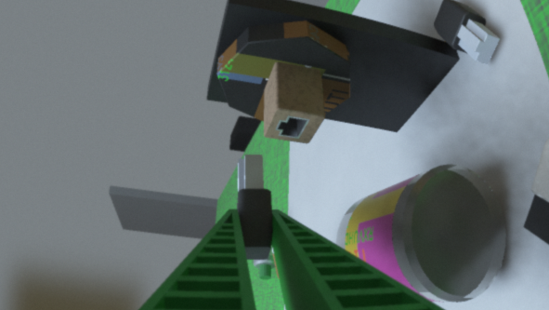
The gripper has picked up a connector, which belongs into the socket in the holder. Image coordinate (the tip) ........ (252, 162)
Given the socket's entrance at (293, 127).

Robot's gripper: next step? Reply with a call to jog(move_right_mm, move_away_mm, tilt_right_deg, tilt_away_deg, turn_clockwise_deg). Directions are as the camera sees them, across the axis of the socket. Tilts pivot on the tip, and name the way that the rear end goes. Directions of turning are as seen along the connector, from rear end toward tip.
jog(15.6, -6.8, -3, -1, 9)
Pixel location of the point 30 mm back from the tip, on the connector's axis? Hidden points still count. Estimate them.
(254, 237)
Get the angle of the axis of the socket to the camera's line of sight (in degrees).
55°
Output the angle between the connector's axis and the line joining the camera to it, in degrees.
61°
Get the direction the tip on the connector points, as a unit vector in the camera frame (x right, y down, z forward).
[0.00, -0.89, 0.45]
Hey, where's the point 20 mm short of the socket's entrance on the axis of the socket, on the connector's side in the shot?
(294, 174)
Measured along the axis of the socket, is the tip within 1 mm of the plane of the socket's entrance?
No
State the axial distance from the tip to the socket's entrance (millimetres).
11 mm
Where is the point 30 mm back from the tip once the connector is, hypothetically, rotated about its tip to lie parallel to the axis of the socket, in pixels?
(250, 236)
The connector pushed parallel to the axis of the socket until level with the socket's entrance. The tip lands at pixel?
(253, 137)
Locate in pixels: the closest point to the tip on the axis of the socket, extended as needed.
(294, 152)
